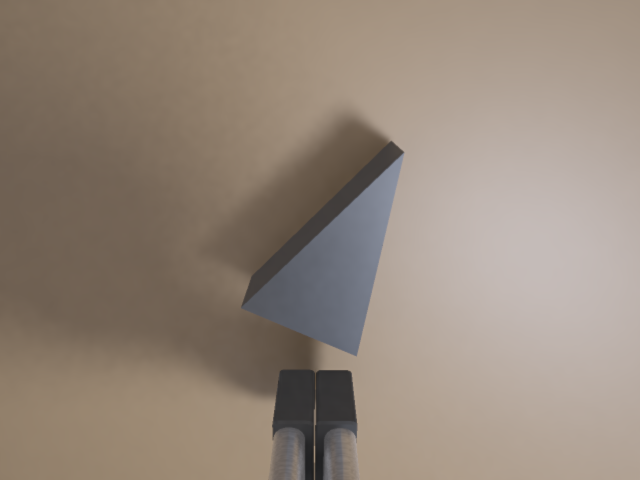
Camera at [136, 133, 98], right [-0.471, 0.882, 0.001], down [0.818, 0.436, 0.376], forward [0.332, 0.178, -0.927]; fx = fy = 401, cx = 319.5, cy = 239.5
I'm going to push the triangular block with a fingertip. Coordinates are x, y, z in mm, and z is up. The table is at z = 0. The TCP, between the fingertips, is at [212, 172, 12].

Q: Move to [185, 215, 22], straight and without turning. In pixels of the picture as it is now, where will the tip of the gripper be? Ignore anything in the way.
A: [517, 425]

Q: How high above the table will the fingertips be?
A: 22 mm

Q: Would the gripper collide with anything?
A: No.
